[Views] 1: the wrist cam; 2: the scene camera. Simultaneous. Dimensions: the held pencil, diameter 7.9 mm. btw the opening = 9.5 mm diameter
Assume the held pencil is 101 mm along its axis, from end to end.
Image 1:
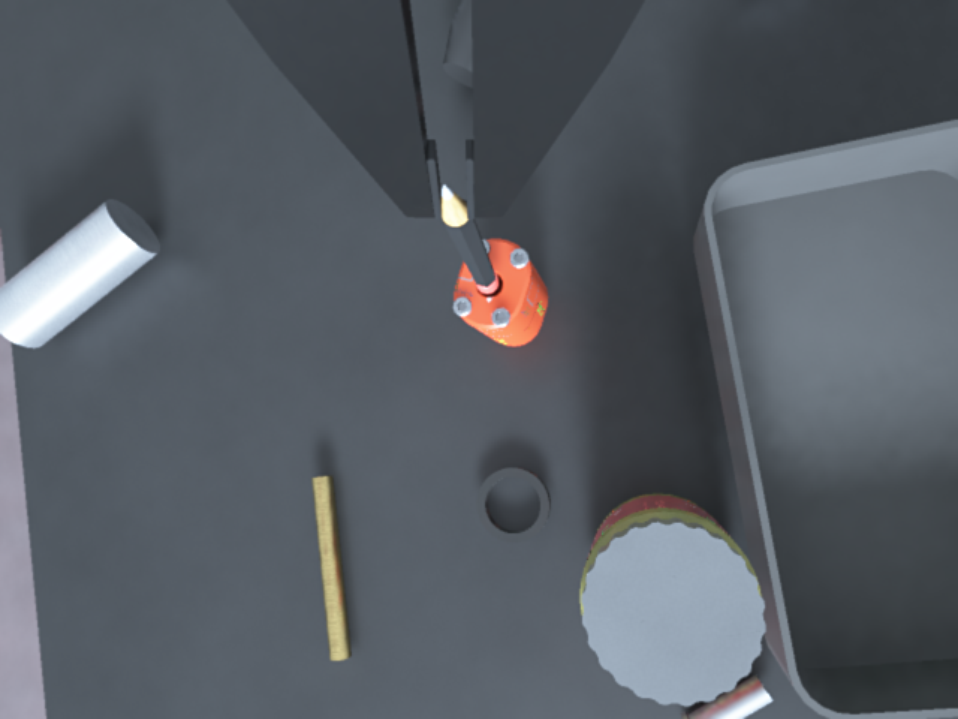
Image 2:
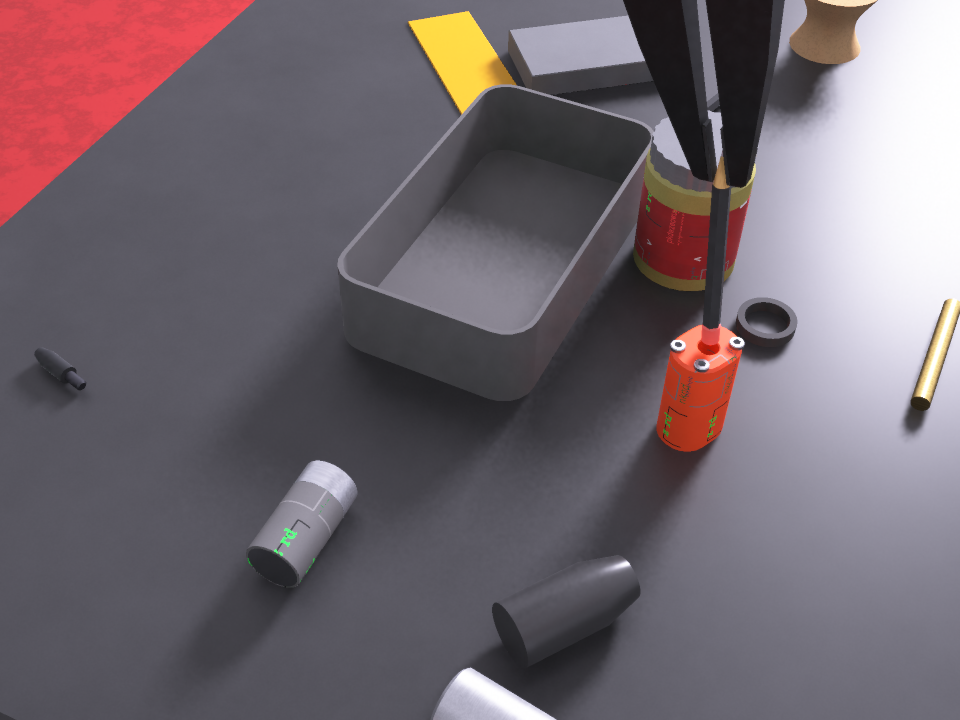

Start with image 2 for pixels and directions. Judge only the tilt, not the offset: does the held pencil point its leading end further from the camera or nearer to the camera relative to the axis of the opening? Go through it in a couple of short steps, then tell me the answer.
Leading end at (710, 340)
50 mm back along its center line: (716, 250)
If it were straight, that would be at (729, 255)
The difference has a component of 2.7 px further from the camera
At about 1.58 px/mm, that's 2.7 / 1.58 = 1.7 mm
Its tail end leans asin(1.7 / 50) = 2° that way, so its leading end points nearer to the camera
Answer: nearer
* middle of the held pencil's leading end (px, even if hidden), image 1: (487, 282)
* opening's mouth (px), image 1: (489, 283)
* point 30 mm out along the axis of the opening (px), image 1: (471, 265)
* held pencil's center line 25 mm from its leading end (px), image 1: (480, 266)
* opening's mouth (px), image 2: (708, 346)
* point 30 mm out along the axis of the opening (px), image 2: (719, 297)
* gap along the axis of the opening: 3.5 mm
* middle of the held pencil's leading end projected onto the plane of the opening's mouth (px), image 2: (708, 346)
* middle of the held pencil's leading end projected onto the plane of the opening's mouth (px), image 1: (489, 284)
